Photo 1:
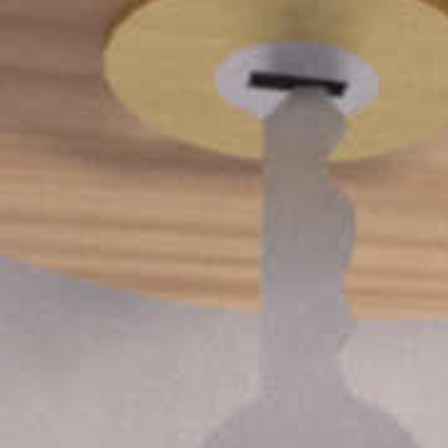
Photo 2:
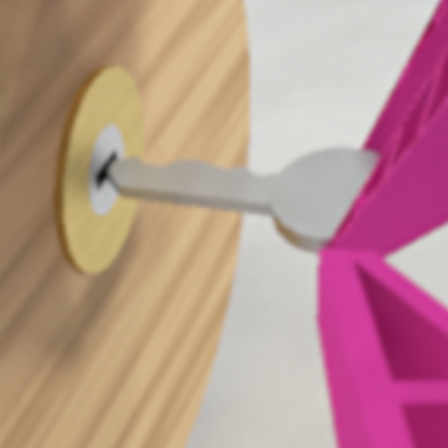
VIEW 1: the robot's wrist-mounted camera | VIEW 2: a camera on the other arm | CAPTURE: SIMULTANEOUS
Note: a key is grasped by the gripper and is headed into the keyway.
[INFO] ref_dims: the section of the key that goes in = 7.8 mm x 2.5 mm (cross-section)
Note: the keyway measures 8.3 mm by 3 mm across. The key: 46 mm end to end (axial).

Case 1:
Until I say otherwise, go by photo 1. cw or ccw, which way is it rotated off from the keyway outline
ccw
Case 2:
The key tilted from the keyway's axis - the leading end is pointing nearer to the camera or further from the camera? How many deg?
0.0°
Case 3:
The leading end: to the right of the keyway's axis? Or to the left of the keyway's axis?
Right
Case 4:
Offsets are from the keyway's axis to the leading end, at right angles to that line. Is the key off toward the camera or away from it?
away
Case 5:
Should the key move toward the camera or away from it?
toward
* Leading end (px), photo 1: (309, 94)
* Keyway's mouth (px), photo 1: (298, 84)
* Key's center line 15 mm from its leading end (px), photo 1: (309, 260)
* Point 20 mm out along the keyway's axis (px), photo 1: (297, 311)
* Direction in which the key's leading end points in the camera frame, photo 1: [-0.02, -0.97, 0.22]
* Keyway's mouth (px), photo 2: (106, 169)
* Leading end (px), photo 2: (111, 172)
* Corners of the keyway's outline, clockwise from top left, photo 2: (115, 147), (117, 164), (96, 192), (95, 175)
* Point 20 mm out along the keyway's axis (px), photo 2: (230, 184)
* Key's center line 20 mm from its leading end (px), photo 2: (234, 187)
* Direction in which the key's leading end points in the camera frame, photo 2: [-0.96, -0.09, 0.27]
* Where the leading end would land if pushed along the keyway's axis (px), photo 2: (110, 172)
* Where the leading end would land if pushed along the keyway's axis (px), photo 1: (309, 92)
